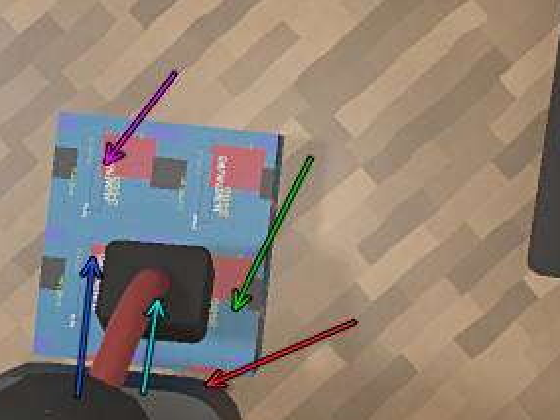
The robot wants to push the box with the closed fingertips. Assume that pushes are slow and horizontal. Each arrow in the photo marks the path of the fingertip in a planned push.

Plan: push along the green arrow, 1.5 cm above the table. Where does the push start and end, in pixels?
From [310, 158] to [235, 308]

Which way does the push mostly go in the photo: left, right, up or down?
down

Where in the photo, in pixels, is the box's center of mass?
[162, 241]

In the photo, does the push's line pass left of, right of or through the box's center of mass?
Right of it

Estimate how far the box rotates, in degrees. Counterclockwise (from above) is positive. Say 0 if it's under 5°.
-12
